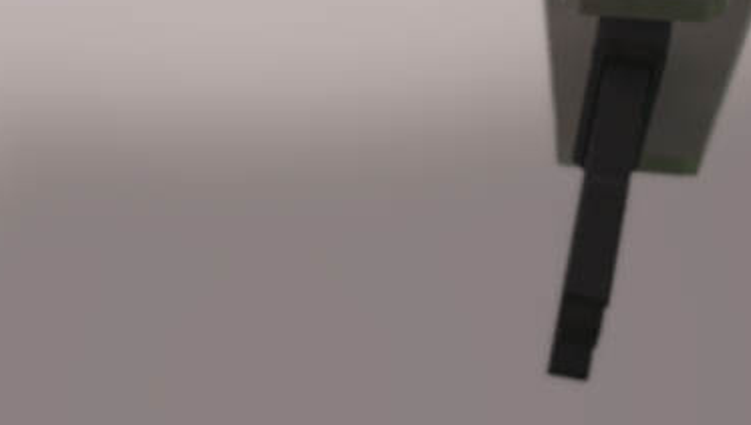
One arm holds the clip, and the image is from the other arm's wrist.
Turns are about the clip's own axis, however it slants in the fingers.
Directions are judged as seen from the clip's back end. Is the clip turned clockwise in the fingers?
No

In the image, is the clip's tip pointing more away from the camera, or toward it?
Toward

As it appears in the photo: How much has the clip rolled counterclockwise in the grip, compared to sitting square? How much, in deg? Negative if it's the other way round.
-5
